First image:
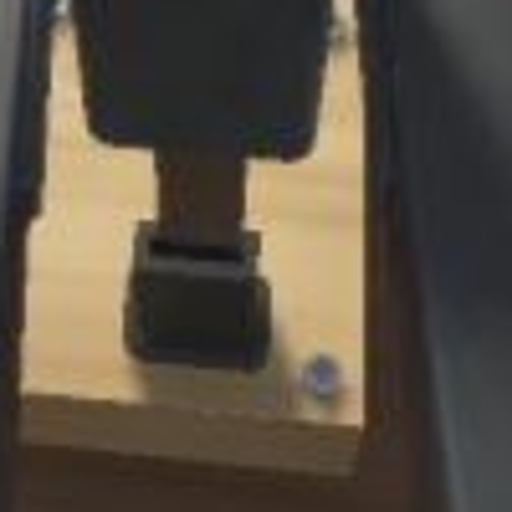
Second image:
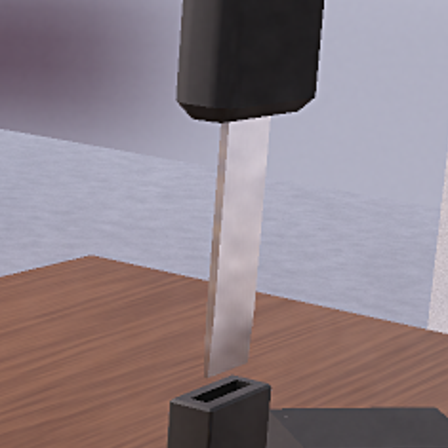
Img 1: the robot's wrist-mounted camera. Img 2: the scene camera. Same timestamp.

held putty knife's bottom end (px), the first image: (200, 242)
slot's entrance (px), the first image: (196, 250)
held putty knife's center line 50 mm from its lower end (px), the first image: (201, 45)
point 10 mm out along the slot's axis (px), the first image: (195, 218)
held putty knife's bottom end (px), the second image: (226, 369)
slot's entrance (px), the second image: (222, 390)
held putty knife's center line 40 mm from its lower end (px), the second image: (251, 57)
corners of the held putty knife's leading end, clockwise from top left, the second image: (203, 377), (244, 361), (247, 362), (207, 378)
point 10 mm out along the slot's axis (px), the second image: (227, 316)
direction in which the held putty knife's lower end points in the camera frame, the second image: [-0.07, 0.95, 0.29]
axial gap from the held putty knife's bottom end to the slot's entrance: 2.7 mm
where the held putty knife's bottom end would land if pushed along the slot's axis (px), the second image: (224, 390)
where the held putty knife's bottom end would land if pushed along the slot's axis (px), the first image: (201, 250)
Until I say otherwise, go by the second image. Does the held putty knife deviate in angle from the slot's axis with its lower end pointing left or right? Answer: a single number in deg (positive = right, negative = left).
0
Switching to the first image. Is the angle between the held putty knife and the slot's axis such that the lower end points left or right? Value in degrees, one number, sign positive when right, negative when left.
0
